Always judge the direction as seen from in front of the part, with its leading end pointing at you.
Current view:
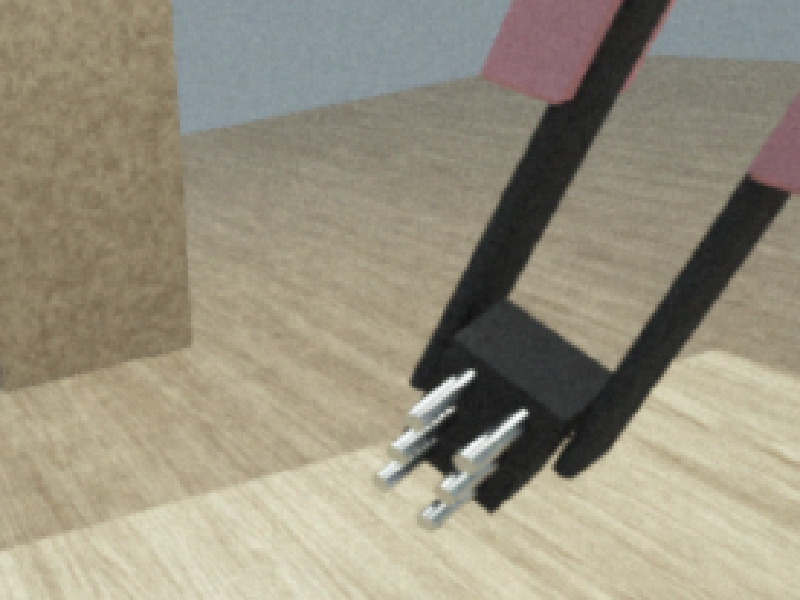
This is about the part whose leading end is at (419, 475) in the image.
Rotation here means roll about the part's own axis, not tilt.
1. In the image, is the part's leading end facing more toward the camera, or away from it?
toward

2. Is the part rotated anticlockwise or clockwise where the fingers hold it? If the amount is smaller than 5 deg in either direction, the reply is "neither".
clockwise

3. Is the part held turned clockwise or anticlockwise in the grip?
clockwise
